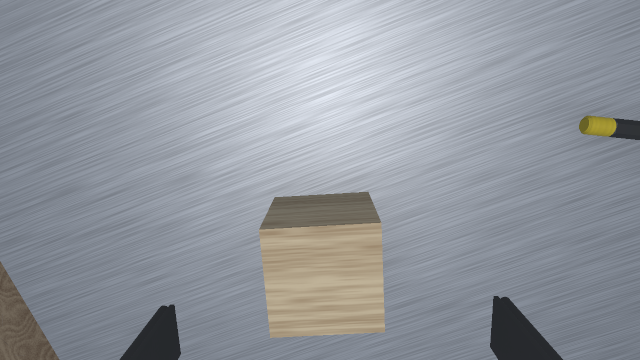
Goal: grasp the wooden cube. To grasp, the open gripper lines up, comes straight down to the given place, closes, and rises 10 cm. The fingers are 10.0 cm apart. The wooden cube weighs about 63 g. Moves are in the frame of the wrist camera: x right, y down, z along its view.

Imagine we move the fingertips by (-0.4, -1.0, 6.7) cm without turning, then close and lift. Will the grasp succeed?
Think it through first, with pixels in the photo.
Open fingertips: (220, 256) and (423, 251)
Their height above the table: 1.1 cm
Way in: clear.
The fingers overlap it by 3.7 cm from their tips.
Width at the pads: 4.6 cm
Once gripped, the pads press on it head-on.
Weight: about 63 g
Center of mass: (324, 257), 0.4 cm horizontally from the middle of where it's gripped
The pads can hold that.
Answer: Yes

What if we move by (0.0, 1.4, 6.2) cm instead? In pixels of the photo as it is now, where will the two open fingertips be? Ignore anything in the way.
(225, 308) and (433, 303)

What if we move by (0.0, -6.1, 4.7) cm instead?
(217, 151) and (443, 144)

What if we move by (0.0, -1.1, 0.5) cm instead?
(183, 289) and (485, 281)

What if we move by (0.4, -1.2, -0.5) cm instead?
(185, 296) and (512, 288)
